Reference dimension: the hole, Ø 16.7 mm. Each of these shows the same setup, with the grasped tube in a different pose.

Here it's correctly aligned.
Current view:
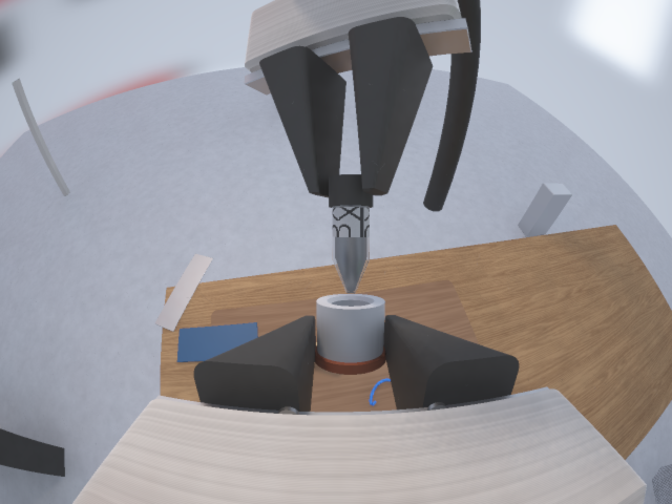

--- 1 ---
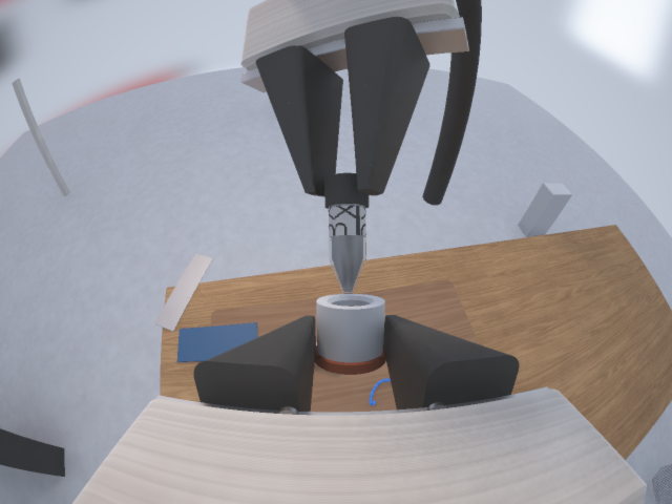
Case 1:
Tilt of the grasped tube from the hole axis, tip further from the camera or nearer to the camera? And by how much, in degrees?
nearer, 5°

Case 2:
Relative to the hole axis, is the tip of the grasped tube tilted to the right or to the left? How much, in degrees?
right, 1°
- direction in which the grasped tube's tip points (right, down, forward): [0.01, 1.00, 0.01]
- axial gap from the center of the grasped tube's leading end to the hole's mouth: 4 mm

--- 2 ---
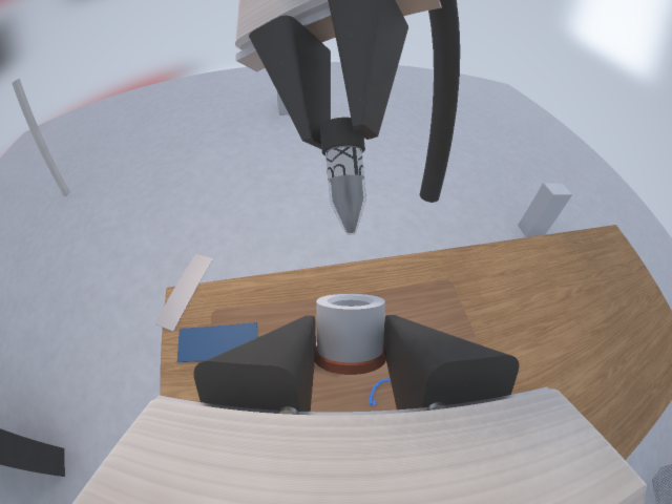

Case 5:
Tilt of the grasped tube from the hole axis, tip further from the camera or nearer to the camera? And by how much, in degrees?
nearer, 2°

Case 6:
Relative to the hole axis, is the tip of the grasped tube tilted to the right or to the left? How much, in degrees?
right, 5°
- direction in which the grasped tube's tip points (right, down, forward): [0.08, 1.00, 0.05]
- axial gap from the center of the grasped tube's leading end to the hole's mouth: 28 mm

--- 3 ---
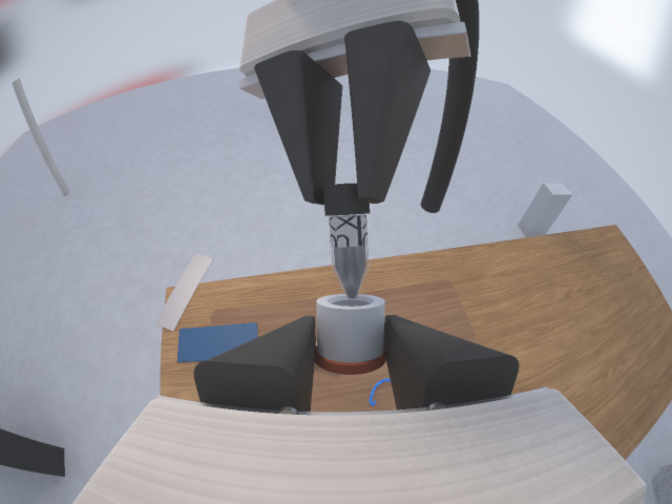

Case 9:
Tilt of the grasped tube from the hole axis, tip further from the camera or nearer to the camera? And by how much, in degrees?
further, 5°

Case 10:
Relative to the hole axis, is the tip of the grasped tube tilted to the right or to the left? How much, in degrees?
right, 3°
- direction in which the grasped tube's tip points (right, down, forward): [0.06, 0.98, 0.17]
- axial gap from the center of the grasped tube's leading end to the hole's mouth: 0 mm

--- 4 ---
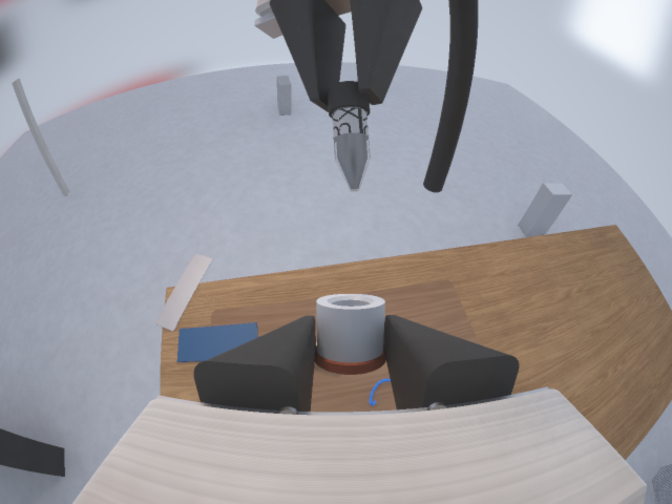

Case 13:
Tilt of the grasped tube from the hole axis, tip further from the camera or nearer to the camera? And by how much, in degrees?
nearer, 1°

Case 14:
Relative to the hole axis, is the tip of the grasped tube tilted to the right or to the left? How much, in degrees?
right, 3°
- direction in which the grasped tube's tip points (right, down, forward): [0.05, 1.00, 0.07]
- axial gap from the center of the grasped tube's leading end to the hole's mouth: 46 mm
